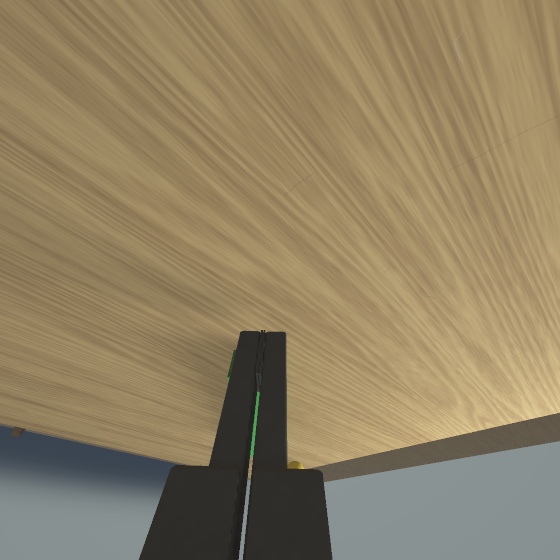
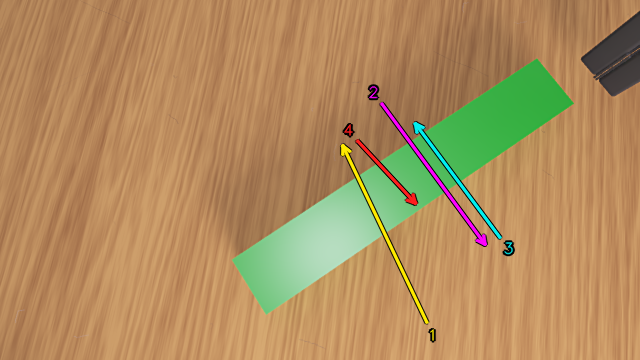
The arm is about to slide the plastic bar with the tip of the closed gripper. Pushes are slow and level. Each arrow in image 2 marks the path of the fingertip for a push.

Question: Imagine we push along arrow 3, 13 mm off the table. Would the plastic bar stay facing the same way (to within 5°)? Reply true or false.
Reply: false
